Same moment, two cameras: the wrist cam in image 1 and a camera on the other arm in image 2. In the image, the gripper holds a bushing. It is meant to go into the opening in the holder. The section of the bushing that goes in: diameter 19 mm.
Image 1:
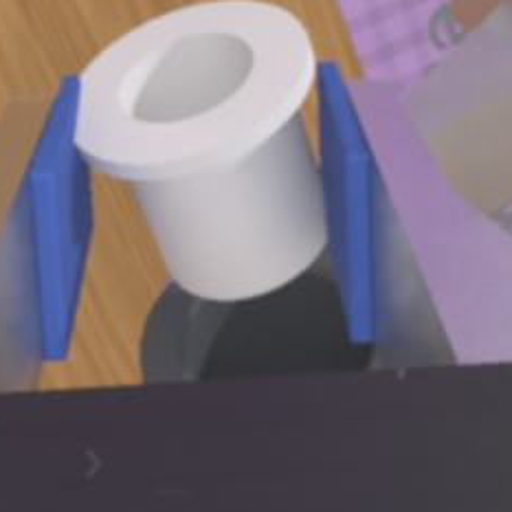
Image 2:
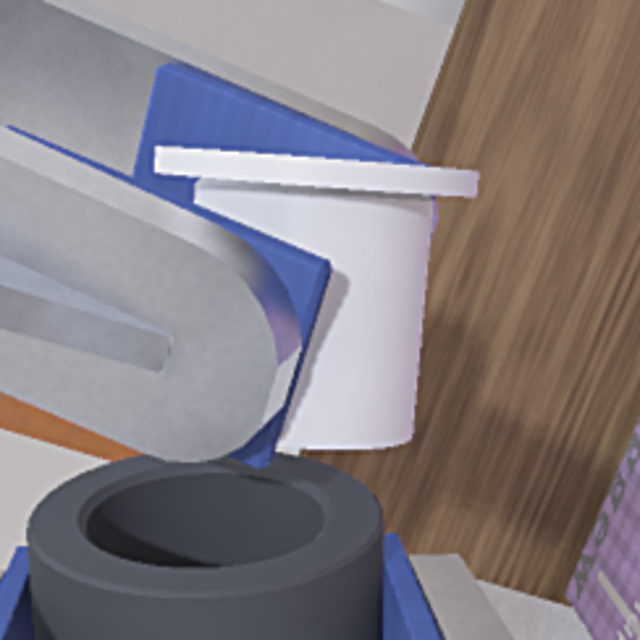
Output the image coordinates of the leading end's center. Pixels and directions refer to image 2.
x=295, y=425
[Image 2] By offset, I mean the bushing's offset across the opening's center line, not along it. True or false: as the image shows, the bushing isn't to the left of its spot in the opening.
True
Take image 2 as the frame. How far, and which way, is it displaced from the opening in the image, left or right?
8 mm right
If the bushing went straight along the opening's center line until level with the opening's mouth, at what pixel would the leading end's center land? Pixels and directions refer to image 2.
x=297, y=514
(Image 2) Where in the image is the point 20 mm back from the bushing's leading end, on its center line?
x=315, y=180
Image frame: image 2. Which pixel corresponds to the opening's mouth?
x=205, y=511
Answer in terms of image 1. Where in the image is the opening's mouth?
x=278, y=334
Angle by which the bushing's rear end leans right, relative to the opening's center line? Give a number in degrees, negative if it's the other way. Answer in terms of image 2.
6
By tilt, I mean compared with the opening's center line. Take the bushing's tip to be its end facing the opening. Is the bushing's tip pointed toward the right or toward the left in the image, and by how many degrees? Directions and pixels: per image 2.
Toward the left, 6°
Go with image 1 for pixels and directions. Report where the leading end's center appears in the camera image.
x=248, y=231
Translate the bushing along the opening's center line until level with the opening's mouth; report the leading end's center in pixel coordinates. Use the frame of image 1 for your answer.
x=254, y=284
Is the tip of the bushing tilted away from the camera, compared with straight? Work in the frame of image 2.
No
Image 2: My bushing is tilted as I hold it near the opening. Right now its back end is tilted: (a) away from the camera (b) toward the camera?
a
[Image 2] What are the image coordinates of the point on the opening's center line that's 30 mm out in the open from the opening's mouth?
x=193, y=158
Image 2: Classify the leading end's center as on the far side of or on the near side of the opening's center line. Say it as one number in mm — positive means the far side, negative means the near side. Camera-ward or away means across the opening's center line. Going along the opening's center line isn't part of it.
-1
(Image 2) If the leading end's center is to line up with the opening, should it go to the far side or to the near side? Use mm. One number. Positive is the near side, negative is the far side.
-1
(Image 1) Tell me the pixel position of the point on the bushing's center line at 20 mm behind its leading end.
x=191, y=89
